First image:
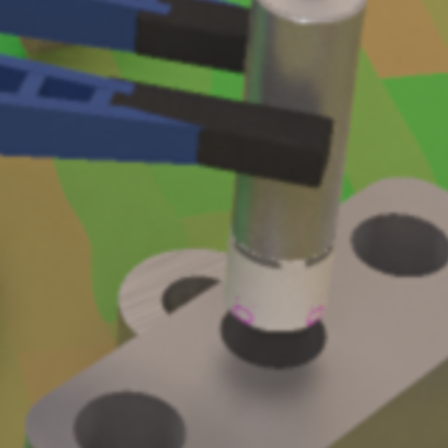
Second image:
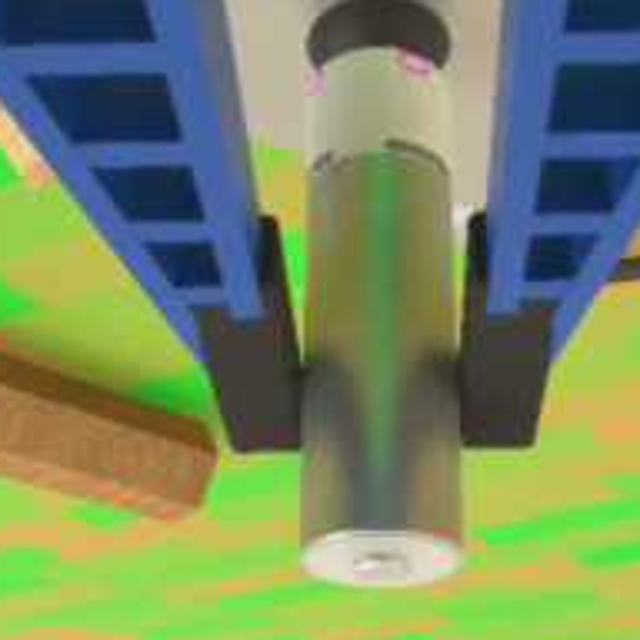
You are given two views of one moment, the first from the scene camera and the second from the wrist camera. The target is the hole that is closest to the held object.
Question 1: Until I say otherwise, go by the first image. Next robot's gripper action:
It's lined up and straight, so guide it straight in.
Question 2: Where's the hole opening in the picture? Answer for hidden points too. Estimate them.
[273, 332]
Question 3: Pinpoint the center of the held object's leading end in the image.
[275, 298]
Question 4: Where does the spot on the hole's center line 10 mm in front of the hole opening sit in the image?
[278, 290]
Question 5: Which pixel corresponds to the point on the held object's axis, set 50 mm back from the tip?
[301, 66]
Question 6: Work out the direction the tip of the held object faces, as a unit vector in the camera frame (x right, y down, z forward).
[-0.02, 0.81, 0.59]
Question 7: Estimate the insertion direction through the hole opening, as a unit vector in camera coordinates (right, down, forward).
[-0.02, 0.81, 0.59]
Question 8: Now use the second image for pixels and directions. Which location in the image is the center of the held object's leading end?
[378, 94]
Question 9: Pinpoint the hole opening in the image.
[378, 47]
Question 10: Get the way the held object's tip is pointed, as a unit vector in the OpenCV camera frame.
[-0.01, -0.91, 0.41]
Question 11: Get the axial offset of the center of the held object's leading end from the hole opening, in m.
0.0081 m
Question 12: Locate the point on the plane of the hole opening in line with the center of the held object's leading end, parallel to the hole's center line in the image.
[377, 45]
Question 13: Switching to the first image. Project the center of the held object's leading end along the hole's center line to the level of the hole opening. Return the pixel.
[271, 332]
